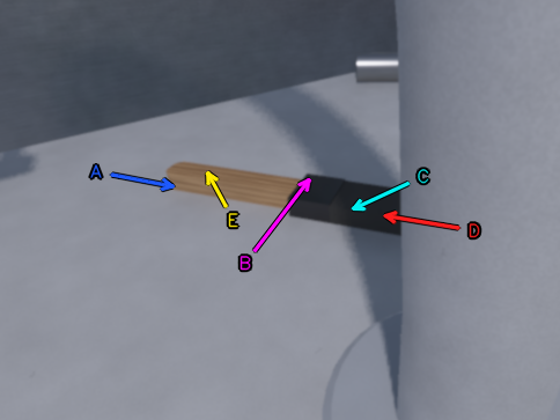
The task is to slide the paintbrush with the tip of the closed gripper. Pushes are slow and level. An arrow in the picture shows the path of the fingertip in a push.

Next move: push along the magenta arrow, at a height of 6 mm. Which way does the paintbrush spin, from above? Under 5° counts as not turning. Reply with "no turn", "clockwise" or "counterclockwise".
counterclockwise
